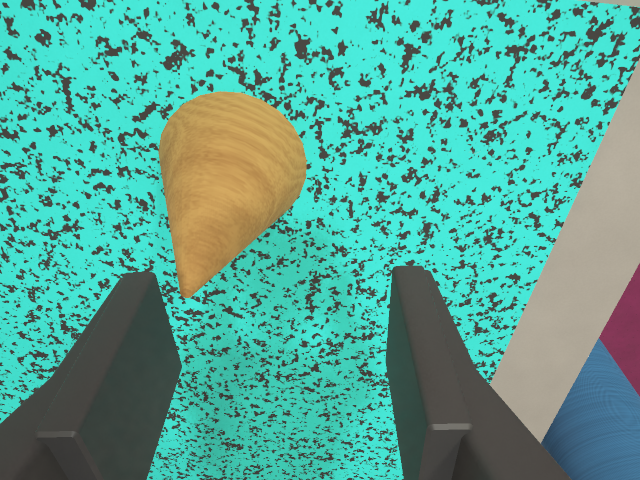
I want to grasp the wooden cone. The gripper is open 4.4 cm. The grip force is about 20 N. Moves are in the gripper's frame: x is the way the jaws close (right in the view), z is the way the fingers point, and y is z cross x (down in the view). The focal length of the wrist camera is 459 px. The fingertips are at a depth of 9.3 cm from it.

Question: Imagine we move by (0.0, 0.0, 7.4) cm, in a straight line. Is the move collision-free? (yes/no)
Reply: no

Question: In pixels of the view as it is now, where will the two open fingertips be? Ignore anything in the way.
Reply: (229, 166) and (360, 163)

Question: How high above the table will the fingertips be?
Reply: 1.3 cm

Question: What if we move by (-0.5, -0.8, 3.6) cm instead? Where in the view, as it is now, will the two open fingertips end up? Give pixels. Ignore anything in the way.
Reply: (182, 201) and (353, 196)

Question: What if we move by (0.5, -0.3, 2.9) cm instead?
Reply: (217, 233) and (393, 228)

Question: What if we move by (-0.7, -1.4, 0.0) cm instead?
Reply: (118, 266) and (355, 261)

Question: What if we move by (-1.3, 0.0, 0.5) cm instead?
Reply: (115, 306) and (322, 302)

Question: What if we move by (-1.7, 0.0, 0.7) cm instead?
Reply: (101, 300) and (305, 295)

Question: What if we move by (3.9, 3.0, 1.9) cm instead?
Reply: (356, 351) and (518, 348)
